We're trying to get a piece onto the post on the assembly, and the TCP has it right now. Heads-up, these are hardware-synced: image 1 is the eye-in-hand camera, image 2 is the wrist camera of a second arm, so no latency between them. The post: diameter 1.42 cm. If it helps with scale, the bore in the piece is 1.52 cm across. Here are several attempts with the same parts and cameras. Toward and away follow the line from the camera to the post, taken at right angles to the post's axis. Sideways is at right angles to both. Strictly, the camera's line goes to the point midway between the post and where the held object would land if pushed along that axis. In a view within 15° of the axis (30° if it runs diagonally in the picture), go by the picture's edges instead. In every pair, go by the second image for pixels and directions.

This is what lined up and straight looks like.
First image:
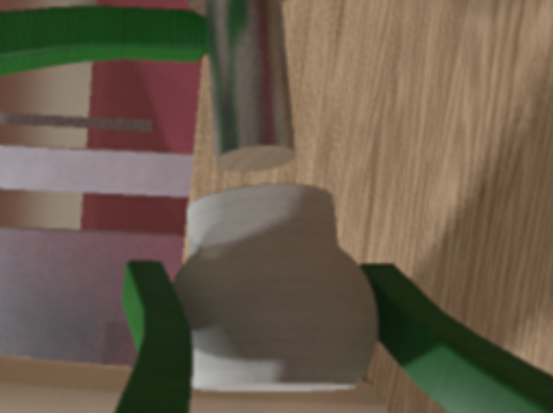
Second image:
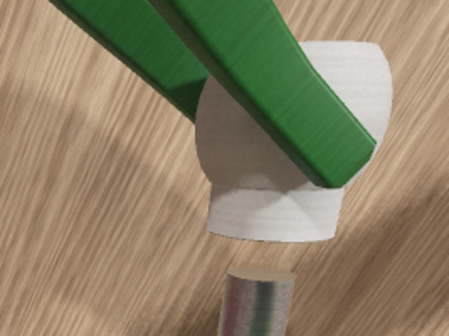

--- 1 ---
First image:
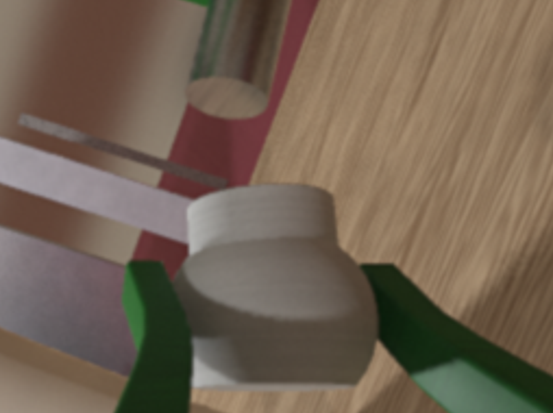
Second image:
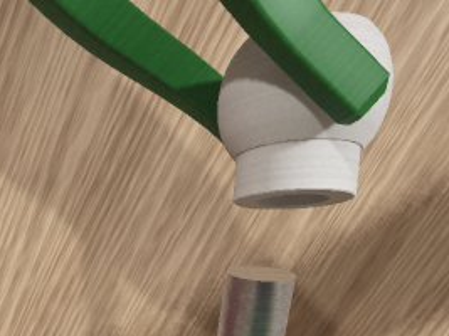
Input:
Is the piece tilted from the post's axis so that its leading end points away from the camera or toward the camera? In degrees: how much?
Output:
15° toward
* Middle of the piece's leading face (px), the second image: x=292, y=200
